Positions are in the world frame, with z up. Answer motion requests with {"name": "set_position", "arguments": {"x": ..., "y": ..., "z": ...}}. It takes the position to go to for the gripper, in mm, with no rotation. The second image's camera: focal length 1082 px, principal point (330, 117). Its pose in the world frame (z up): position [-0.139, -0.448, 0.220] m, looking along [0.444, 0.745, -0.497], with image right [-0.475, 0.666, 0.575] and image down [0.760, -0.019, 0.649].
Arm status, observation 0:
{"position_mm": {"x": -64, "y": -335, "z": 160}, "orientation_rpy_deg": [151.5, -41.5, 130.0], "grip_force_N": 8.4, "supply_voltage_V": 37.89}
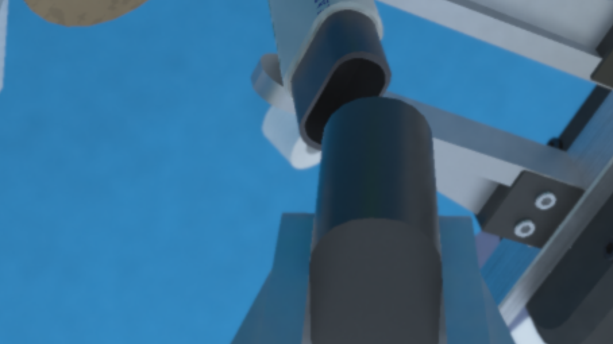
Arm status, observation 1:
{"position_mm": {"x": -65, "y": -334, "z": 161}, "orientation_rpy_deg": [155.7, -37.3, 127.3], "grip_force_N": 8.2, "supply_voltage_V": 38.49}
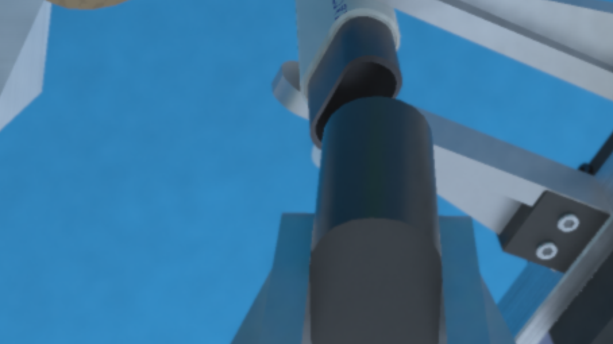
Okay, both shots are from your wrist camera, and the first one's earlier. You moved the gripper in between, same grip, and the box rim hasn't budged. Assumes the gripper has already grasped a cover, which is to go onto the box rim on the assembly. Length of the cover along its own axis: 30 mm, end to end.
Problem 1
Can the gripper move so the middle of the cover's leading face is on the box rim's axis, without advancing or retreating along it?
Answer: {"name": "set_position", "arguments": {"x": -63, "y": -334, "z": 161}}

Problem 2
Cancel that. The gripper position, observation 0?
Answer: {"x": -64, "y": -335, "z": 160}
